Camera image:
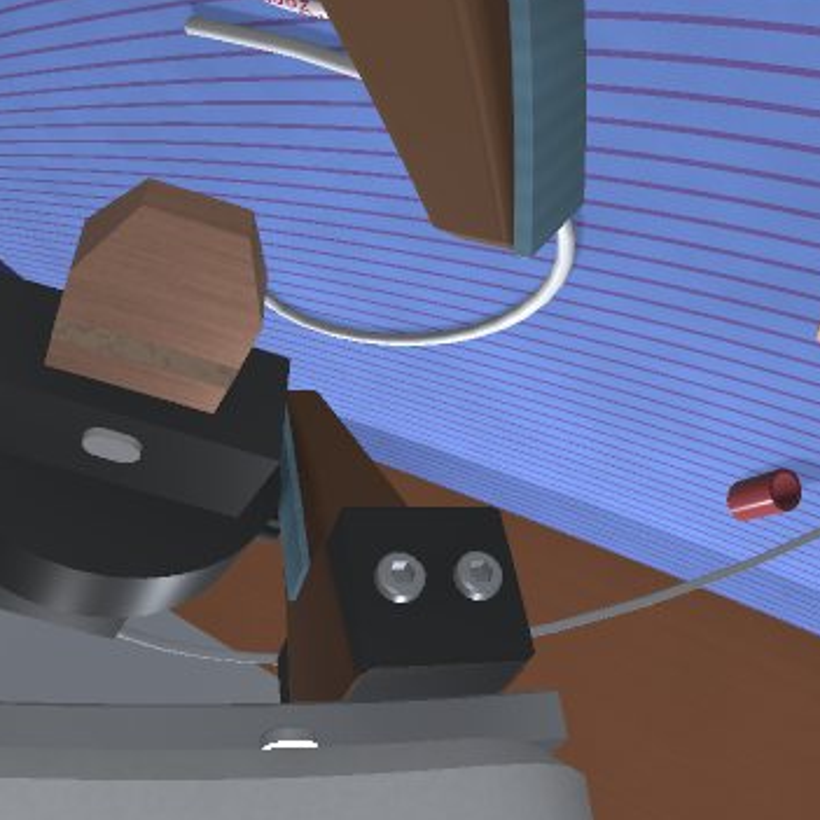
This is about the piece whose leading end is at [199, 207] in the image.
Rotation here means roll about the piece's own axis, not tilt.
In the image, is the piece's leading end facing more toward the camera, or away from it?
Toward
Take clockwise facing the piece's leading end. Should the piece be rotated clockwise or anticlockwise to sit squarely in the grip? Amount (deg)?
Anticlockwise, 11 deg
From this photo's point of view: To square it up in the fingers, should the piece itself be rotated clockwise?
No
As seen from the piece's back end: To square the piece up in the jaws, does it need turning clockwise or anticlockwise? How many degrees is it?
Clockwise, 11 deg
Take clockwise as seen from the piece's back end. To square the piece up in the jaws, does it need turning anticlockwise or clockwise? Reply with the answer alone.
Clockwise
